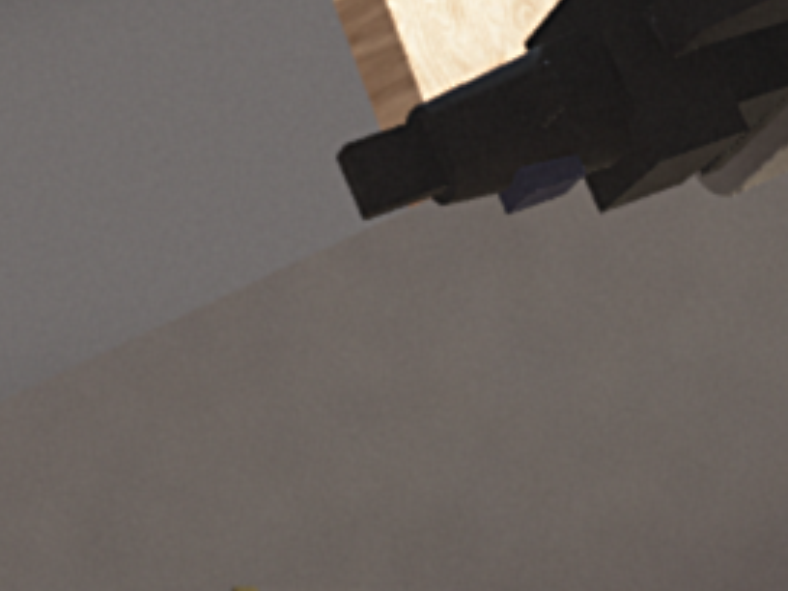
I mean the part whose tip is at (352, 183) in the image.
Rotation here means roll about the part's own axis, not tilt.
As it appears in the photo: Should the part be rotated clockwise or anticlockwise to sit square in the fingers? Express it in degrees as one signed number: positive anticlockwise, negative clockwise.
+6.1
